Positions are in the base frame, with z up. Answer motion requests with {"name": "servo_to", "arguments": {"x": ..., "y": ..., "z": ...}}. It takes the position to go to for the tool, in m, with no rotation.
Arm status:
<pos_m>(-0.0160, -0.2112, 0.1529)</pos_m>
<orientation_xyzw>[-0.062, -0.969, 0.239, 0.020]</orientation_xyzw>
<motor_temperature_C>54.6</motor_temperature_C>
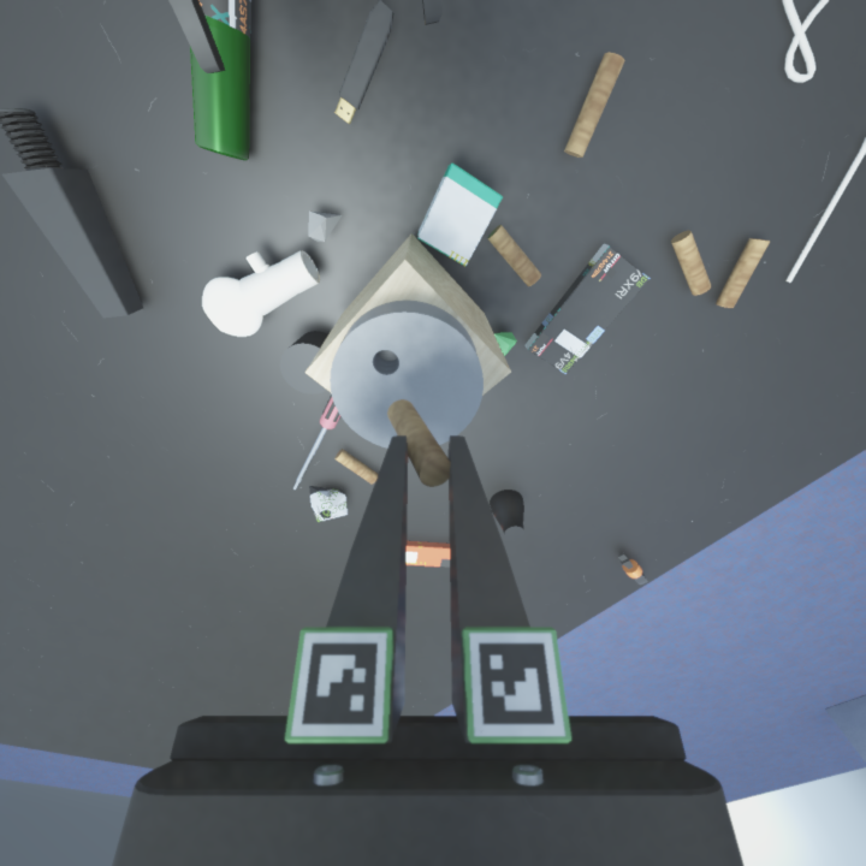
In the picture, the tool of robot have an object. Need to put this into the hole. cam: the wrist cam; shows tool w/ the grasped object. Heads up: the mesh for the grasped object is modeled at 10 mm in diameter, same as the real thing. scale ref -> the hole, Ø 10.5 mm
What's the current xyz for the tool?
(-0.0160, -0.2112, 0.1529)
